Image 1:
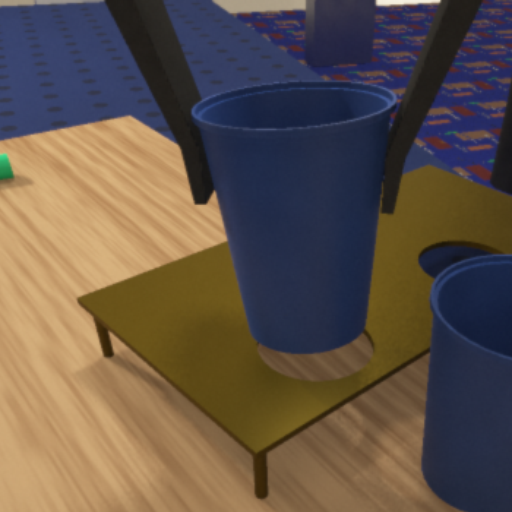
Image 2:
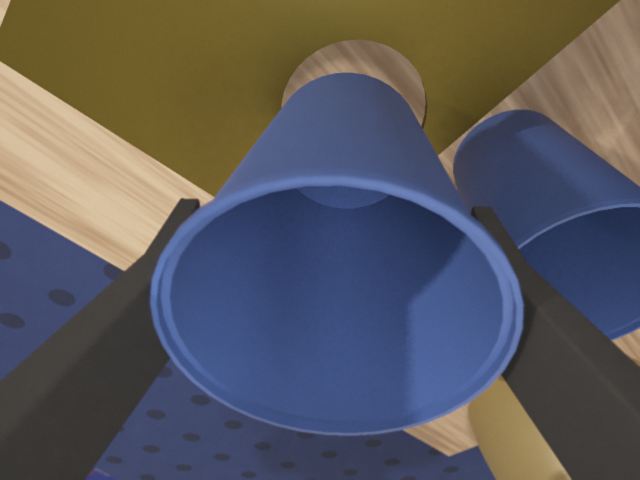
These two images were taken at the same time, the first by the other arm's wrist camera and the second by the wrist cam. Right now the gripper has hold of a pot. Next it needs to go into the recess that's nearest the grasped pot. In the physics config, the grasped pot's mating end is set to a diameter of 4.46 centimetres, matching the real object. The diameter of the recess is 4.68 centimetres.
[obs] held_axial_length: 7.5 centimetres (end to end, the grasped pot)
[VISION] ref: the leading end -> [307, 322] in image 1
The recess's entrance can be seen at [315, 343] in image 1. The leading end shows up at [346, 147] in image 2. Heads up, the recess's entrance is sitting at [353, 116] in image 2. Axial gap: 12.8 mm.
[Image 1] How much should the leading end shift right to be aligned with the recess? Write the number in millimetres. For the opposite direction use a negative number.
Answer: 3.4
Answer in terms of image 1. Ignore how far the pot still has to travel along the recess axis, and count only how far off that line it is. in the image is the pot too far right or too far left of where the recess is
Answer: too far left
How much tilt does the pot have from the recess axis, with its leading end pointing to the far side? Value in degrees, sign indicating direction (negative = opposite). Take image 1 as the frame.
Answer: -4
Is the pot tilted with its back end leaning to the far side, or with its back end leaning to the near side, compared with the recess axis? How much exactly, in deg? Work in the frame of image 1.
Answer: far side, 4°
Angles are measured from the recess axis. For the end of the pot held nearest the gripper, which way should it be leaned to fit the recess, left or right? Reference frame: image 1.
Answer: right
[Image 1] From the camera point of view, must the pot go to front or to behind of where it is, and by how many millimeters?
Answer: To behind, 3.8 mm
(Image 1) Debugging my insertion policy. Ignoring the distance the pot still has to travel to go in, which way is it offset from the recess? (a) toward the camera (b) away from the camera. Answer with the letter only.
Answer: a
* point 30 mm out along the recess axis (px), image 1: [318, 276]
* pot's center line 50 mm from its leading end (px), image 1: [299, 188]
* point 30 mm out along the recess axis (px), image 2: [361, 164]
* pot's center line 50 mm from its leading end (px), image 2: [339, 246]
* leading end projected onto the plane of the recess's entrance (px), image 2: [344, 128]
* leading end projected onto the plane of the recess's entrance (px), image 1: [306, 349]
